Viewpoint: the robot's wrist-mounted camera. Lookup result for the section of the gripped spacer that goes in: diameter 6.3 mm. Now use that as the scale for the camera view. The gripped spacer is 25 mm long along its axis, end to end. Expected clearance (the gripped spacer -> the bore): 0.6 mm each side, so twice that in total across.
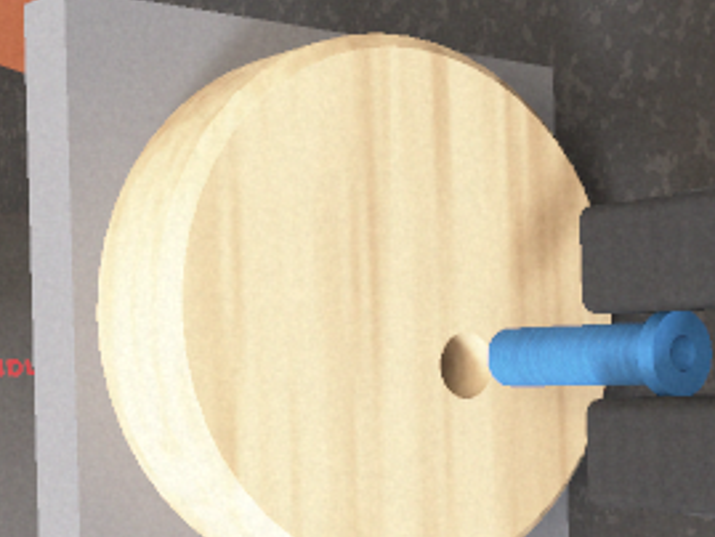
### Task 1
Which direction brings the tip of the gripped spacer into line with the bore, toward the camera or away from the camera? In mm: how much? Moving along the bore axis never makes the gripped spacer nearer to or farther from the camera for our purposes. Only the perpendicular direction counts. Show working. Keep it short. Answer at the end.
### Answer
Tip at [509, 357], bore at [466, 365]
Gap along the axis ≈ 7.3 mm
Pushed straight in, it lands at [466, 358]
Its miss has a component of 0.3 px away from the camera
Scale that way ≈ 7.03 px/mm
Offset = 0.3 / 7.03 = 0.0 mm
So: 0.0 mm

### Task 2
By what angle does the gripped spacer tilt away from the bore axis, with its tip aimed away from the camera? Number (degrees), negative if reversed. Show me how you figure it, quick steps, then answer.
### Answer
If it were straight, the gripped spacer would be seen about 41° from end-on
It's seen about 40° from end-on
Its tail end leans 41 - 40 = 1° toward the camera, so its tip points away from the camera
So: +1

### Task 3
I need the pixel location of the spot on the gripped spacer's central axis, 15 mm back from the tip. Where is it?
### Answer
[606, 355]

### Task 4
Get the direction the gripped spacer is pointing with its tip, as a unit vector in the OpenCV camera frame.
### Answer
[-0.73, 0.03, 0.68]
